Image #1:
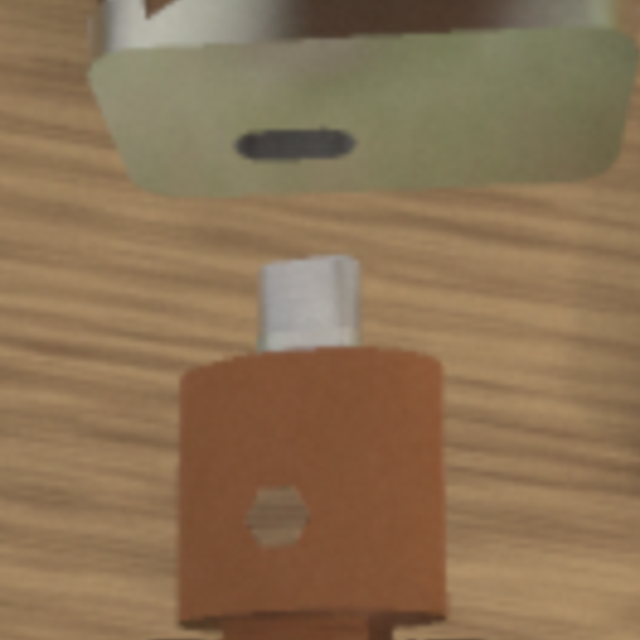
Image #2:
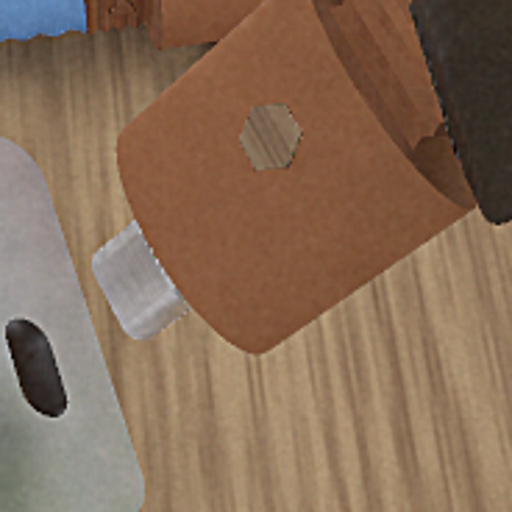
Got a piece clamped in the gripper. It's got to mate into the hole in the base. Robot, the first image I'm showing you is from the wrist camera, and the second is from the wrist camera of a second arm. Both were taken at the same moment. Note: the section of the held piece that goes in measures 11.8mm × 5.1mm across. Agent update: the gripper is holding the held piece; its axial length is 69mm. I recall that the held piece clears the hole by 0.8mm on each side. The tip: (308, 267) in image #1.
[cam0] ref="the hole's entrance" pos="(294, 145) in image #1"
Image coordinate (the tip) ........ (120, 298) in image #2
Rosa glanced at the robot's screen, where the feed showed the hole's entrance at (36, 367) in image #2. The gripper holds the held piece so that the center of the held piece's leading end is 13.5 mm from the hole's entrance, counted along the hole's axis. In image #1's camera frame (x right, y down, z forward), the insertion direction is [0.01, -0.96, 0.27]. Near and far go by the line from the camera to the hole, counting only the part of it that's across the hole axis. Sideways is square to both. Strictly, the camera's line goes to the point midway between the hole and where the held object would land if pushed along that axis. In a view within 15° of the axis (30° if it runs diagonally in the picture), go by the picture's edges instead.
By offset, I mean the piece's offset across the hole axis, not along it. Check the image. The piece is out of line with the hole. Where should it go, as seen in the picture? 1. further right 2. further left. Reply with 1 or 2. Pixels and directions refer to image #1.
2
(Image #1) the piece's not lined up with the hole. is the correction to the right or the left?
to the left
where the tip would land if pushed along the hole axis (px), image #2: (50, 359)
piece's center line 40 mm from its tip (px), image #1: (309, 628)
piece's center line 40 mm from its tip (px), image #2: (399, 77)
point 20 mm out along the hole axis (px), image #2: (142, 273)
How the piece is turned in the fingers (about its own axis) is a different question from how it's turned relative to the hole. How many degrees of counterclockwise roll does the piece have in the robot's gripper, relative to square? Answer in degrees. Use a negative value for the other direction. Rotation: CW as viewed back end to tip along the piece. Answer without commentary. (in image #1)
+17
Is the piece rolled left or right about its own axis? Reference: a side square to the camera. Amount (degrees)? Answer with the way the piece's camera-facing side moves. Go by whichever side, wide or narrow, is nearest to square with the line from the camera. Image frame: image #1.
left, 20°
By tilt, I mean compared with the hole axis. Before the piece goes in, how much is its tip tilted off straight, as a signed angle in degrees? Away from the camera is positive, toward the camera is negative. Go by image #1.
-4°
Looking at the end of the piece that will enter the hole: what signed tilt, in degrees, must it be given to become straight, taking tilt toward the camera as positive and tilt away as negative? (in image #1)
-4°
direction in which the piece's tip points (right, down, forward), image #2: [-0.66, 0.48, 0.58]
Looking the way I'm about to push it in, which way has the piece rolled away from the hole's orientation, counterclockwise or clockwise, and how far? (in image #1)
Counterclockwise, 14°.
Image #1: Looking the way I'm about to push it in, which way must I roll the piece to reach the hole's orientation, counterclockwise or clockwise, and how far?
Clockwise, 14°.
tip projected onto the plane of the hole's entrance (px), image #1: (309, 156)
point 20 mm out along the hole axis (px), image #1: (293, 313)
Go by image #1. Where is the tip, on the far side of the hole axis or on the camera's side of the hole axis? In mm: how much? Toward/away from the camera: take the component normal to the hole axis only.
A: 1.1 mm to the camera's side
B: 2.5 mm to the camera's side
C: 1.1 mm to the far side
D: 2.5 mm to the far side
D
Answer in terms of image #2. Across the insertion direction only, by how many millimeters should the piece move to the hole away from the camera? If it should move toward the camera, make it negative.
-2.9 mm
